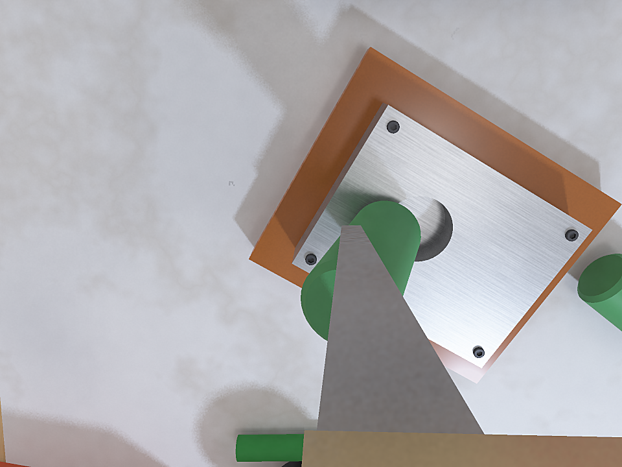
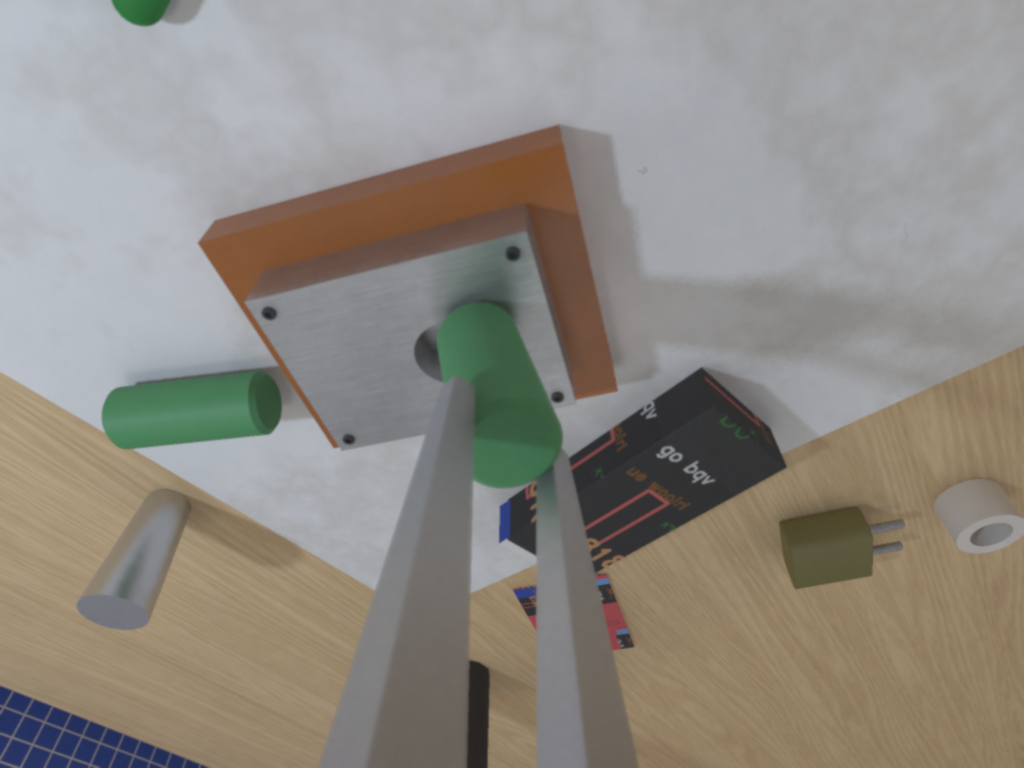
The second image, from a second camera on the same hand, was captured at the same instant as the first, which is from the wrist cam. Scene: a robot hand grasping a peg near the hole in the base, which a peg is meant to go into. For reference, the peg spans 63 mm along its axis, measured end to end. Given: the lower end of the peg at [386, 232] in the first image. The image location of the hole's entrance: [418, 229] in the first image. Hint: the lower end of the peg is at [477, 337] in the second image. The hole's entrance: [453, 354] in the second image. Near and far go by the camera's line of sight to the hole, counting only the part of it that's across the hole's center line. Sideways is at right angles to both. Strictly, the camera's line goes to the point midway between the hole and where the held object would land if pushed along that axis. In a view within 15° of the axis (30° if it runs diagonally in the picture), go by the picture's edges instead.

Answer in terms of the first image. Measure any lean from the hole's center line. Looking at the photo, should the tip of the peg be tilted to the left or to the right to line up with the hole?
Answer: To the left.
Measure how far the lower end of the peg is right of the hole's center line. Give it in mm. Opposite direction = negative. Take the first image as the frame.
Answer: -11
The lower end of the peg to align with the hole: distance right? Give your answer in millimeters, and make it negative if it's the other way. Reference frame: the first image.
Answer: 11
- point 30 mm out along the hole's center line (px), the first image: [434, 257]
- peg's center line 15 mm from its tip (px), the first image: [379, 246]
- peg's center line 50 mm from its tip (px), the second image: [502, 420]
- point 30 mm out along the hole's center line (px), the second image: [446, 417]
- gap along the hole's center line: 3 mm
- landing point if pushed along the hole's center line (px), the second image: [477, 332]
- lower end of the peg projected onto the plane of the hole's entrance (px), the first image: [385, 230]
